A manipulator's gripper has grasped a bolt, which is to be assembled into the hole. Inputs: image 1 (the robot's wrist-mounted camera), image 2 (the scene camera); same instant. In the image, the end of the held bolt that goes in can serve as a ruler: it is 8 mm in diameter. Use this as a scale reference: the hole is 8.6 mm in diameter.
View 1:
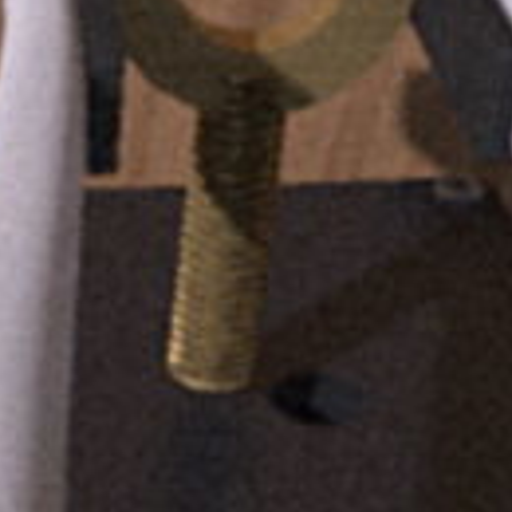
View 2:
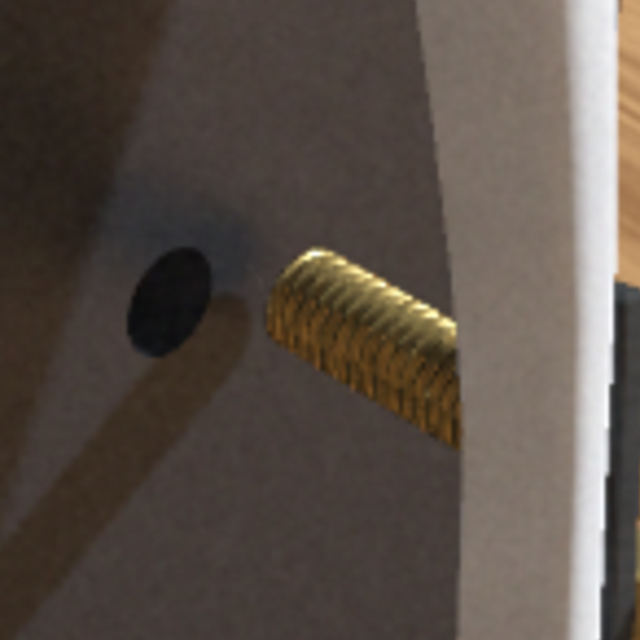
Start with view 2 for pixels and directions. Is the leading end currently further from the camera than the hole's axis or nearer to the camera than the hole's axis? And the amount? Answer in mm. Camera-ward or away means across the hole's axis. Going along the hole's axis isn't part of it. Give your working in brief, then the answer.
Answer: View 2: leading end at (301, 296), hole at (169, 302)
View 1: leading end at (211, 368), hole at (317, 398)
Let g be the gap along the axis, d the offset away from view 2's camera, and s the offset downward in view 2
s ≈ -4.7 mm
In view 2 it looks 8.1 mm out along the axis: 0.8 g + 0.6 d = 8.1
In view 1 it looks -9.8 mm across the axis (right is positive): -0.96 d + 0.27 s = -9.8
Solving: g = 3.5 mm, d = 8.9 mm
Final answer: further, 8.9 mm
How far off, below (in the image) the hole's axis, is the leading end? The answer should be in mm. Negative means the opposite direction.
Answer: -4.7
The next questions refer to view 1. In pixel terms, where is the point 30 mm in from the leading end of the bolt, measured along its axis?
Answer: (247, 62)
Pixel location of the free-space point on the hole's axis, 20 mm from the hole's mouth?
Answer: (341, 211)
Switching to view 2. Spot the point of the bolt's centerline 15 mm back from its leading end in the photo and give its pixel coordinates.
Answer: (454, 385)
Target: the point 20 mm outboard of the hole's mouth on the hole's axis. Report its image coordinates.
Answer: (380, 410)
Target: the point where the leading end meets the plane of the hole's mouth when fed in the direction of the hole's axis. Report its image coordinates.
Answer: (266, 278)
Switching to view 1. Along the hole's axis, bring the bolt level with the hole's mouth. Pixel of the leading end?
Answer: (208, 399)
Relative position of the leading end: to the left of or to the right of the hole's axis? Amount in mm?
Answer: left, 9.9 mm
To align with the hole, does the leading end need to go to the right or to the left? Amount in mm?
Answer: right, 9.9 mm
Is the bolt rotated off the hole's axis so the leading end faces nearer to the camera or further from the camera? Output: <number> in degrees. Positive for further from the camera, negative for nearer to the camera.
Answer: -3
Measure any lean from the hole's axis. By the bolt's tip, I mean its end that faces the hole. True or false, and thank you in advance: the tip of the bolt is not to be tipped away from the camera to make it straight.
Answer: False
